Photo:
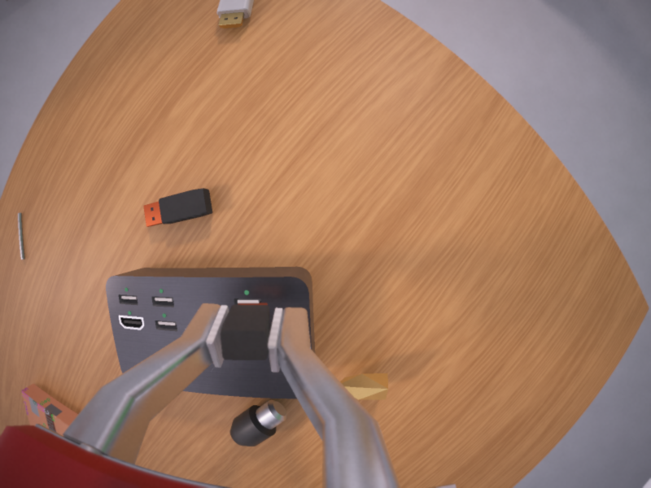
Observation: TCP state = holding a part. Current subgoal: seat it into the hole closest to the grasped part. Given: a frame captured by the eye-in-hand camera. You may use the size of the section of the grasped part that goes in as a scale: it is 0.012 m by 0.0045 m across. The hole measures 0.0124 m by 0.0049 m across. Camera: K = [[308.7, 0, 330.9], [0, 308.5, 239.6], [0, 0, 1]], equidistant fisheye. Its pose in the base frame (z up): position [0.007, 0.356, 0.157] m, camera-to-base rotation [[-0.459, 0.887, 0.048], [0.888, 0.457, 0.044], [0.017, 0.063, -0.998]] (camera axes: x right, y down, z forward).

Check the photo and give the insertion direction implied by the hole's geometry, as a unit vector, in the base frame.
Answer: [0.00, 0.00, -1.00]
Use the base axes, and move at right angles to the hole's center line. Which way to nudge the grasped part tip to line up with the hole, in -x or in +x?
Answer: +x
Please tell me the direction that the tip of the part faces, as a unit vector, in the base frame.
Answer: [0.08, -0.14, -0.99]
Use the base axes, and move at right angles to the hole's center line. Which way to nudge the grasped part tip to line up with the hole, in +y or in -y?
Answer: -y
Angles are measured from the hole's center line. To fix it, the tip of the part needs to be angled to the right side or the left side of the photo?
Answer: It needs to be angled to the right side.
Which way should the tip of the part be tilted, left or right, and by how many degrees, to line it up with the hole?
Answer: Right, 9 degrees
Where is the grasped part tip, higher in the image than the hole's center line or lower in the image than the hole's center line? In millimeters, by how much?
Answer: 1 mm higher
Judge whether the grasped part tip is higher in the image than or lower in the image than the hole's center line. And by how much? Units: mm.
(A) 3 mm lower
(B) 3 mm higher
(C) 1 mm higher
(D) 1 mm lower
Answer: C
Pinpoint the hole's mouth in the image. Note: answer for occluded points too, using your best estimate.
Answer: [247, 304]
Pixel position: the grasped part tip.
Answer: [252, 308]
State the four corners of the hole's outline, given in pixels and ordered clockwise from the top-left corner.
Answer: [233, 298], [261, 298], [261, 309], [234, 309]
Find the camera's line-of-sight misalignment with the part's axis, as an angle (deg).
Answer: 16
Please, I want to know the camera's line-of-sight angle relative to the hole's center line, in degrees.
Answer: 21
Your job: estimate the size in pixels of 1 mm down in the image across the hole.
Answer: 2.2
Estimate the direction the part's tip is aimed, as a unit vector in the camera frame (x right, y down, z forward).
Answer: [-0.18, -0.06, 0.98]
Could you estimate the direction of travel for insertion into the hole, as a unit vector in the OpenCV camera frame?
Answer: [-0.02, -0.06, 1.00]
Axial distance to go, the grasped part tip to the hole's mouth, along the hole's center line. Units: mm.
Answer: 10 mm
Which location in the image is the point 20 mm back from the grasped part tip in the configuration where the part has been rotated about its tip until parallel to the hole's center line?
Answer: [239, 324]
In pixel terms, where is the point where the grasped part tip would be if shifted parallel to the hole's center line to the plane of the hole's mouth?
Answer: [258, 301]
